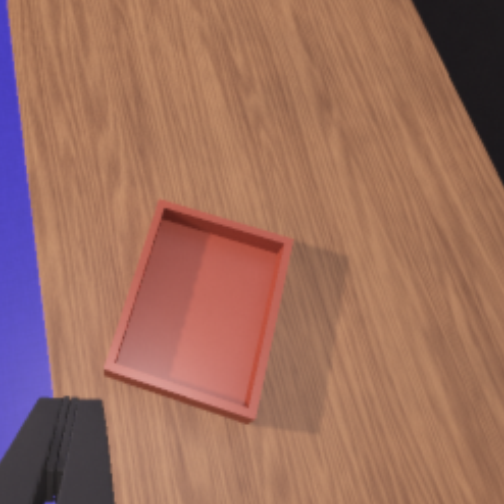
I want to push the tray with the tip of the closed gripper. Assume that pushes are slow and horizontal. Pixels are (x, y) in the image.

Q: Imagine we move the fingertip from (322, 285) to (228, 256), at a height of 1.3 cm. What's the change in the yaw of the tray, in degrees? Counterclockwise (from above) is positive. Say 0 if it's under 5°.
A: 27
